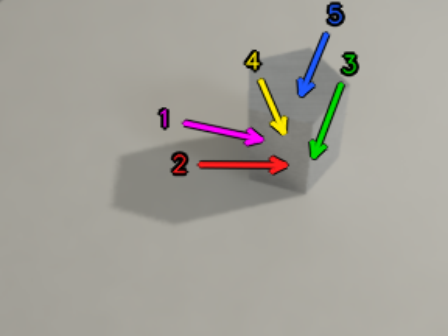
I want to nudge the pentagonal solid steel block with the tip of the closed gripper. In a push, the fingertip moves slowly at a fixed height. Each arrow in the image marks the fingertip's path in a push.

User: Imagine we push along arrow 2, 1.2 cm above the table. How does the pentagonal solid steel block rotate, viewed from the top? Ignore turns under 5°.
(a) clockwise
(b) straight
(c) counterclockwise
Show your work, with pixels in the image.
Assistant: The push goes from (200, 164) to (284, 165).
In the image, it goes mostly right.
The center of mass is at (291, 122). Projected to the push's height, it's at (290, 136).
The push's line passes below the center of mass.
Pushing right, below the center of mass, turns it counterclockwise.
Answer: c
